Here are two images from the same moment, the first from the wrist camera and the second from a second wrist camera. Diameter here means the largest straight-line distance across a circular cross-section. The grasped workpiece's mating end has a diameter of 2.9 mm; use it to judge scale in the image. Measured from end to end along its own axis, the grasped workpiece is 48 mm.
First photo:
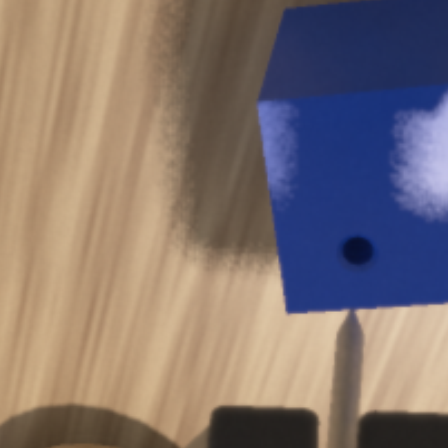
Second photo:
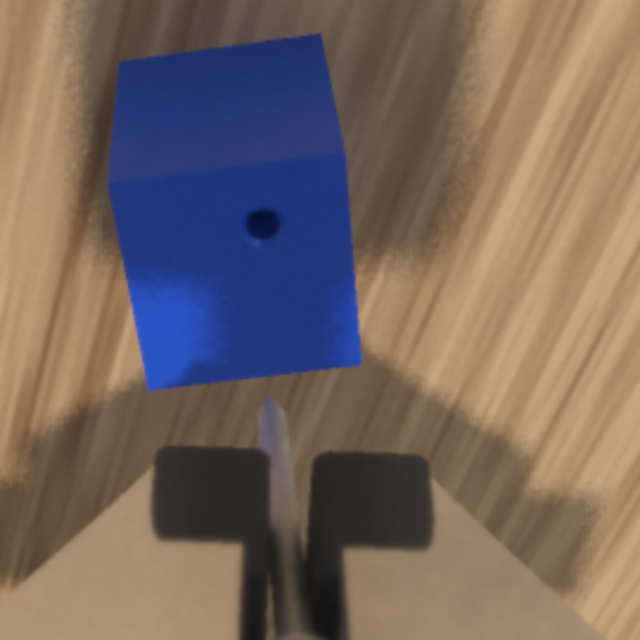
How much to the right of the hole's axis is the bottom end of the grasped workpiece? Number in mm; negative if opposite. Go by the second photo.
-0.9
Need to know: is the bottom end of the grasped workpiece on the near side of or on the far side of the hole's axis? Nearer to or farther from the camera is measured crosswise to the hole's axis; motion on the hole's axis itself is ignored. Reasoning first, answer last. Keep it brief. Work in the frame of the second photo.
The second photo: tip at (269, 398), hole at (263, 227)
The first photo: tip at (352, 309), hole at (357, 253)
Let g be the gap along the axis, d the offset away from the second photo's camera, and s the offset to the right in the second photo
s ≈ -0.9 mm
In the second photo it looks 17.3 mm out along the axis: 0.47 g + 0.88 d + 0.01 s = 17.3
In the first photo it looks 5.9 mm out along the axis: 0.45 g - 0.88 d + 0.13 s = 5.9
Solving: g = 25.4 mm, d = 6.1 mm
Final answer: far side
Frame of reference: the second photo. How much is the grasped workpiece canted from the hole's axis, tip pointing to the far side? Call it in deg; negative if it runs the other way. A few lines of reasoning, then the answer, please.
If it were straight, the grasped workpiece would be seen about 35° from end-on
It's seen about 25° from end-on
Its tail end leans 35 - 25 = 10° to the near side, so its tip points to the far side
Final answer: 10
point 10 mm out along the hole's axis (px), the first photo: (353, 292)
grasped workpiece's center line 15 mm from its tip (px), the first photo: (345, 406)
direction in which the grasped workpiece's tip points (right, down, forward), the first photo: [0.10, -0.71, 0.69]
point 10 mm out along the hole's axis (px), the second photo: (267, 271)
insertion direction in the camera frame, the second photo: [-0.01, -0.63, 0.78]
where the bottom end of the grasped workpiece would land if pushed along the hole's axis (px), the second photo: (259, 275)
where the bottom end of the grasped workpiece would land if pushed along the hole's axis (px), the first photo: (362, 207)
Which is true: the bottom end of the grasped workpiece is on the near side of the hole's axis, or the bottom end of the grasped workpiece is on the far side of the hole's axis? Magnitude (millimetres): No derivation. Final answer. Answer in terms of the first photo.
near side, 6.2 mm
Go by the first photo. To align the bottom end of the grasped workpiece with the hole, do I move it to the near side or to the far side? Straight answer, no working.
far side
